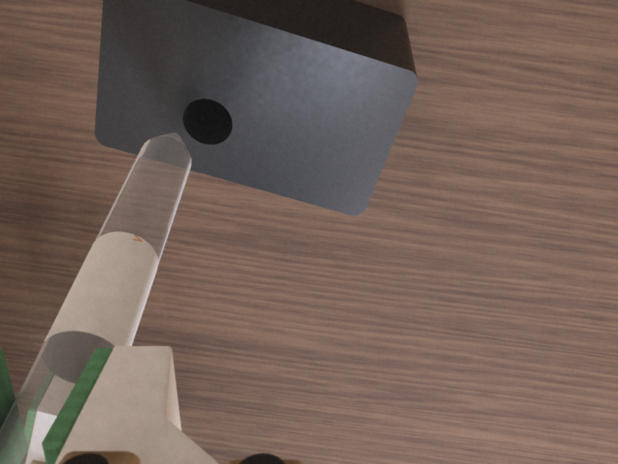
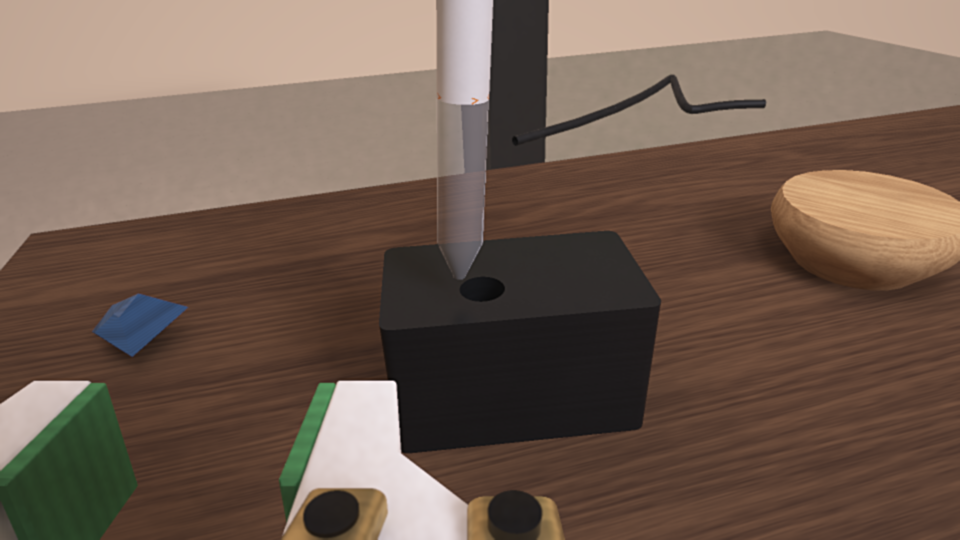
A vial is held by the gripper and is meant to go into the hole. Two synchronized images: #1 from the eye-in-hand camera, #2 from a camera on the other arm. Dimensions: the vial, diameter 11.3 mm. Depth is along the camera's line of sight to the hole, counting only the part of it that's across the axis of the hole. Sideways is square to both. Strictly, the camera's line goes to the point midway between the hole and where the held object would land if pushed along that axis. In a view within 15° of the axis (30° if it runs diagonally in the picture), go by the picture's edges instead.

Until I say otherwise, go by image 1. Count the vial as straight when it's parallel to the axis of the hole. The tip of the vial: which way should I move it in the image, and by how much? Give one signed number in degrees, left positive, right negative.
-4°
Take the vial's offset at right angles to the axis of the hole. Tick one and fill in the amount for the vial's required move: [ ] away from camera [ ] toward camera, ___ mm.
Toward camera, 5 mm
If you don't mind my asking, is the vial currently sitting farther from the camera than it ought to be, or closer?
farther
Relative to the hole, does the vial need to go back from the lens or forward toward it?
Forward toward the lens, 5 mm.
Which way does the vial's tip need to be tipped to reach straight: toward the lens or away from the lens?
Toward the lens, by 2°.
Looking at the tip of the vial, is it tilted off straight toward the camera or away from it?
Away
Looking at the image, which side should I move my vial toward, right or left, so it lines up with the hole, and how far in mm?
Right, 5 mm
